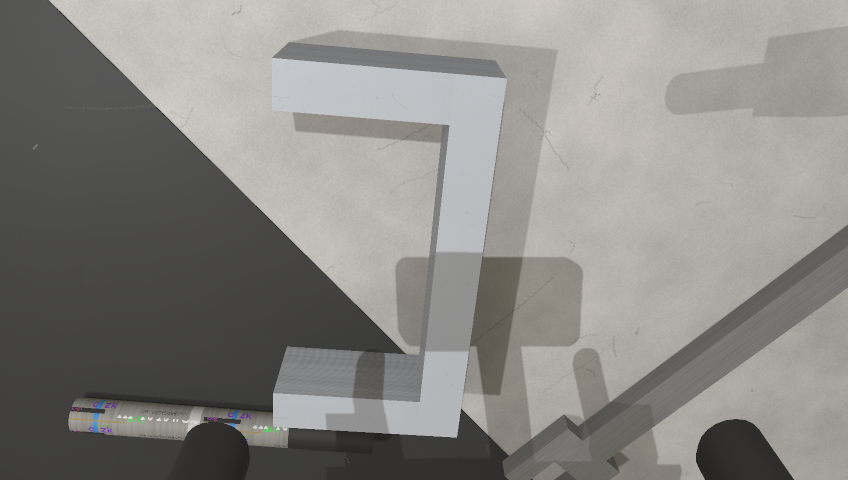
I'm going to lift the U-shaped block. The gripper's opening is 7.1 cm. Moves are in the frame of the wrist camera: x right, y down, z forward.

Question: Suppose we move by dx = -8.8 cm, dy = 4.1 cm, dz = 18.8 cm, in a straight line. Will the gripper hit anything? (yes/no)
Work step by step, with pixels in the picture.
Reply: Path of the gripper's tip: (473, 444) to (242, 407)
Height above the table: 18.1 cm to 2.5 cm
After 19.9 cm, a finger hits the U-shaped block at (340, 416).
Answer: yes
